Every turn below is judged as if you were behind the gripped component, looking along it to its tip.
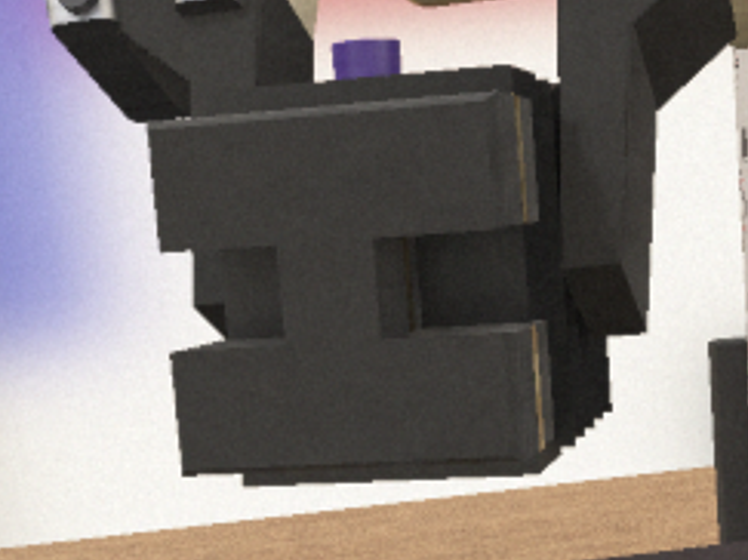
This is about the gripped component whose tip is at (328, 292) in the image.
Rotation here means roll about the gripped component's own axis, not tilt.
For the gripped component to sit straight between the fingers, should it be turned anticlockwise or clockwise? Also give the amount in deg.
2° clockwise
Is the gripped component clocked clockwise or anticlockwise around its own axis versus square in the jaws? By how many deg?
2° anticlockwise
